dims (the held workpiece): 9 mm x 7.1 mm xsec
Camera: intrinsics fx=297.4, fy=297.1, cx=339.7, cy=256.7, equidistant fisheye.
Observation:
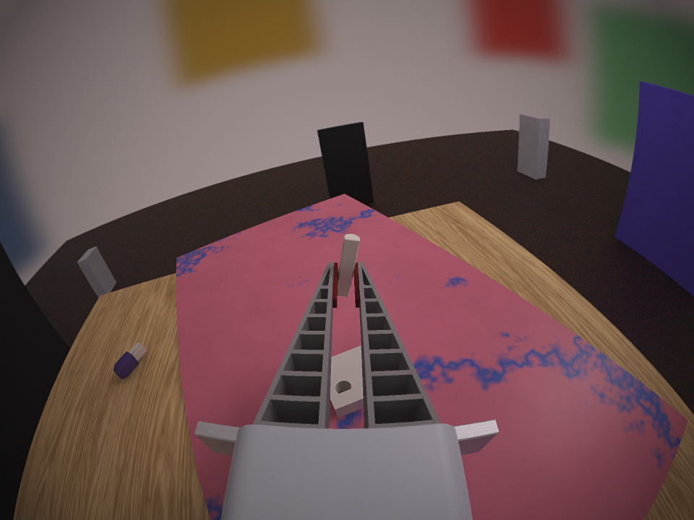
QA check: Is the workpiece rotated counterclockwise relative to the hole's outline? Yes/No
No
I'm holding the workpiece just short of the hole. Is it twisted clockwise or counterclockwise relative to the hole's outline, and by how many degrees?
Clockwise, 21 degrees.
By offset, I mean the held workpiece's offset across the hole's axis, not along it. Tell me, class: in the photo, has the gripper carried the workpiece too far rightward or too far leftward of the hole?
It has carried it too far rightward.
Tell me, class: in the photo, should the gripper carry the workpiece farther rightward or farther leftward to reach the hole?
It should carry it farther leftward.
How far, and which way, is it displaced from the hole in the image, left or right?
12.8 mm right
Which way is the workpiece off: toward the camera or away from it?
Away from the camera, 37.5 mm.
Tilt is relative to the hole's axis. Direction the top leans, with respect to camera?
Toward the camera.
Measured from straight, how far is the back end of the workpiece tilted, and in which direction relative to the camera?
4°, toward the camera
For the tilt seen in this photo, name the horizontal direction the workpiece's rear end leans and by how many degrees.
Right, 16°
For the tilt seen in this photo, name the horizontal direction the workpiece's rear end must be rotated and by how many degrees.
Left, 16°
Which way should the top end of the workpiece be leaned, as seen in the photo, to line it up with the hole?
Left
